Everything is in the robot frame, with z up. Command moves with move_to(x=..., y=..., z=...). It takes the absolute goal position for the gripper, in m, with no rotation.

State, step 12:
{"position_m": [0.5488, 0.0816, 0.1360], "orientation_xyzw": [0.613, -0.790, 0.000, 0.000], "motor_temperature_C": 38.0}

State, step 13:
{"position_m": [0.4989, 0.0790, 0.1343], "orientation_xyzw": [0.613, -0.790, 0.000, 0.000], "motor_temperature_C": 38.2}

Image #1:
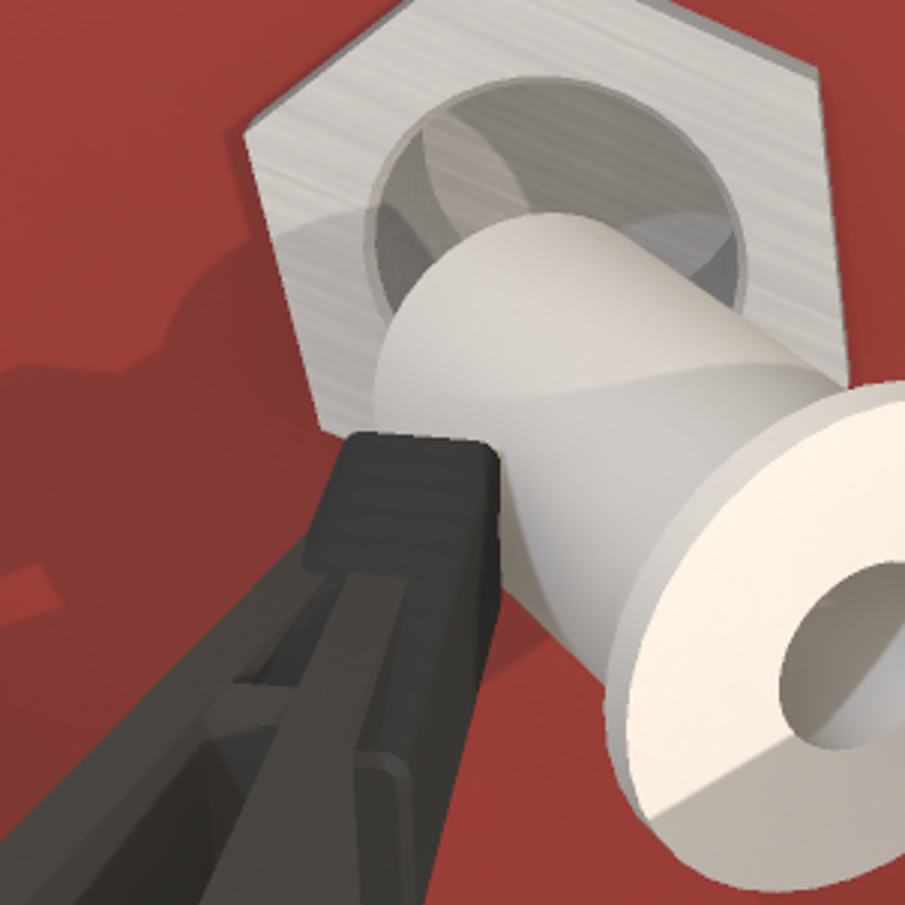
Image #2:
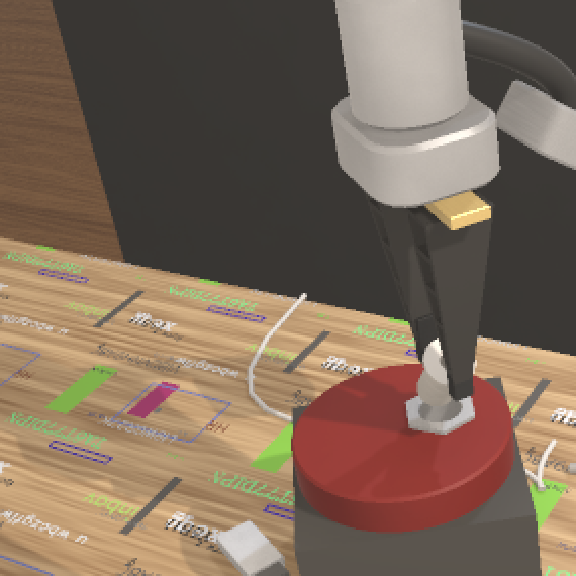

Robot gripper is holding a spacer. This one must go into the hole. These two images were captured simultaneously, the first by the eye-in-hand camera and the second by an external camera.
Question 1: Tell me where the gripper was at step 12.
[0.5488, 0.0816, 0.1360]
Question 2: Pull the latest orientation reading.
[0.613, -0.790, 0.000, 0.000]
